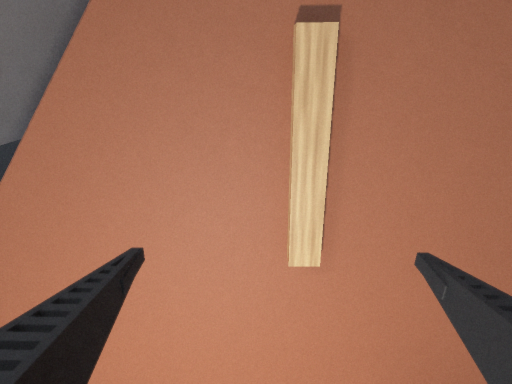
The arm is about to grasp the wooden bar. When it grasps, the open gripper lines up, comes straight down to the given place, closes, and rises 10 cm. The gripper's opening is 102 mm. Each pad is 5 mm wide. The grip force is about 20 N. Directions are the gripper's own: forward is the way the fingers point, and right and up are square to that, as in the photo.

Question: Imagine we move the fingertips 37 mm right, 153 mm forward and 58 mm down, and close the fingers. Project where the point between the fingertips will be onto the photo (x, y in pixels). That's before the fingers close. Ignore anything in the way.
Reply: (306, 215)

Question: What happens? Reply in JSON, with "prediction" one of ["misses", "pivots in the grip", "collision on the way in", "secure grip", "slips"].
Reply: {"prediction": "secure grip"}
